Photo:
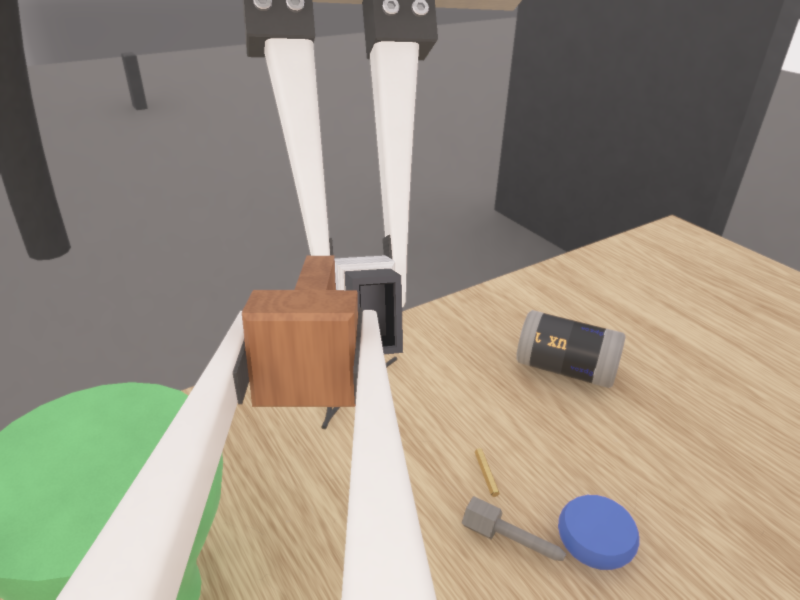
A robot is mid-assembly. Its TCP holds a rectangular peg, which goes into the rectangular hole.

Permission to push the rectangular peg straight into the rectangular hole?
No. Swing the rectangular peg's rear end 13° right and 12° up in the image, pivoting on its tip. Shift the rectangular peg 13 mm right and 9 mm down in the image. Then push it straight in.
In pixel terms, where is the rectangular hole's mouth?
[378, 316]
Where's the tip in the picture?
[322, 283]
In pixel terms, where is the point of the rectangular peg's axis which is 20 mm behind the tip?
[311, 323]
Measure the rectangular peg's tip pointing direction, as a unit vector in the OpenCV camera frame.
[-0.01, -0.42, 0.91]
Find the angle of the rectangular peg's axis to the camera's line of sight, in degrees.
24
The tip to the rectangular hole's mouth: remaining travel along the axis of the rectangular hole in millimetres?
2 mm
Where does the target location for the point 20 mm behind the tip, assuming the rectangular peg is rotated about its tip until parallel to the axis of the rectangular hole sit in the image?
[335, 302]
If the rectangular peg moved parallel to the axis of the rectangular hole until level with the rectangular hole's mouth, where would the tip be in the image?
[320, 281]
